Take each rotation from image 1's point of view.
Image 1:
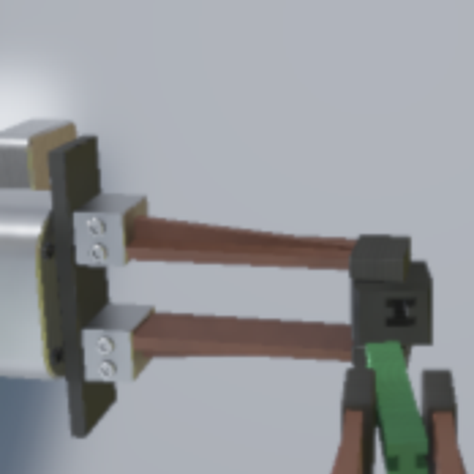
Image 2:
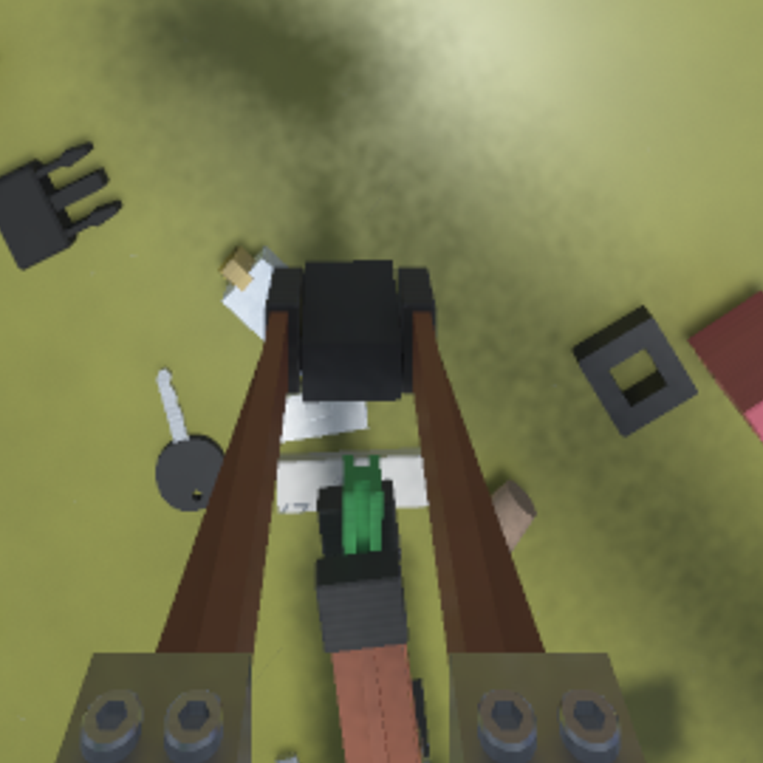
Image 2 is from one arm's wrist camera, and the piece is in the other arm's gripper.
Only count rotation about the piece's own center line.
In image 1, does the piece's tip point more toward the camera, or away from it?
Away
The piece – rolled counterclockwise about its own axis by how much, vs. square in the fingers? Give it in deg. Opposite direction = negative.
-0.3
